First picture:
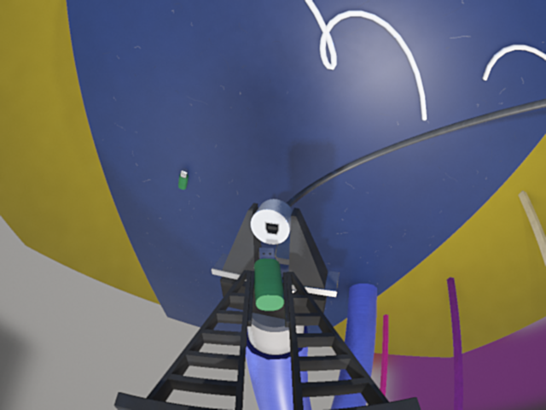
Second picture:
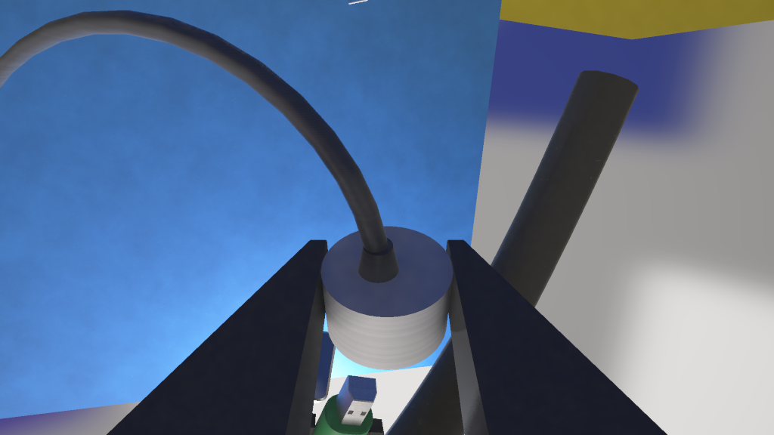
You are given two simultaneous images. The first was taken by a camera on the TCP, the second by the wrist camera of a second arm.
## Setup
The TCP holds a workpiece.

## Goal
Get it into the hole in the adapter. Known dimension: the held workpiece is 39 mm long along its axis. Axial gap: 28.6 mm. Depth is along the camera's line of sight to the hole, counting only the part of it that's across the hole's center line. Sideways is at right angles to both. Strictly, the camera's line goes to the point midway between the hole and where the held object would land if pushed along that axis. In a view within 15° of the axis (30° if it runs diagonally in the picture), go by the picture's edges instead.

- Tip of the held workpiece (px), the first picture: (266, 252)
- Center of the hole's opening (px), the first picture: (272, 228)
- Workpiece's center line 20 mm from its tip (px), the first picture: (267, 276)
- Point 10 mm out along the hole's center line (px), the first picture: (267, 236)
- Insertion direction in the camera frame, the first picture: [0.27, -0.44, 0.86]
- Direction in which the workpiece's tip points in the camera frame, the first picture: [-0.07, -0.47, 0.88]
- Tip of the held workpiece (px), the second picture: (362, 388)
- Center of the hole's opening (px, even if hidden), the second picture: (379, 321)
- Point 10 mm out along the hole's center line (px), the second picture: (379, 349)
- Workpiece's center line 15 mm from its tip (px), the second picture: (346, 418)
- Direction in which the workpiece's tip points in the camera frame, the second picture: [0.34, -0.77, -0.54]
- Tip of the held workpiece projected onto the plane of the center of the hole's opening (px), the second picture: (358, 315)
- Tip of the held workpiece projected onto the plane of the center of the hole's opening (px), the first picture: (278, 227)
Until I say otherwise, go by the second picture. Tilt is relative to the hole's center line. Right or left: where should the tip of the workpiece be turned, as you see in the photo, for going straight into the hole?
left
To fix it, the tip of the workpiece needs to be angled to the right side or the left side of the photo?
It needs to be angled to the left side.
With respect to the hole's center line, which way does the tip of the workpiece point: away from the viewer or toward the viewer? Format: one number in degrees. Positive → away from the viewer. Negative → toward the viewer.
0
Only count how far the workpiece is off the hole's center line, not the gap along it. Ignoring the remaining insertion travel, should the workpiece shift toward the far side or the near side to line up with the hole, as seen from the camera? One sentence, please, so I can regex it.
It should shift toward the near side.
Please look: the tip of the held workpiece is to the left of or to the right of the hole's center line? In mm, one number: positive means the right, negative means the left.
-4.5
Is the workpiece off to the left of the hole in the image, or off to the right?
It's off to the left.
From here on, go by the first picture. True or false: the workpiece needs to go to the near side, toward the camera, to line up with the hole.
False
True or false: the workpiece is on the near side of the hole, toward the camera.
True
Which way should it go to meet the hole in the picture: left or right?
Left
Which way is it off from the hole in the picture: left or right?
Right
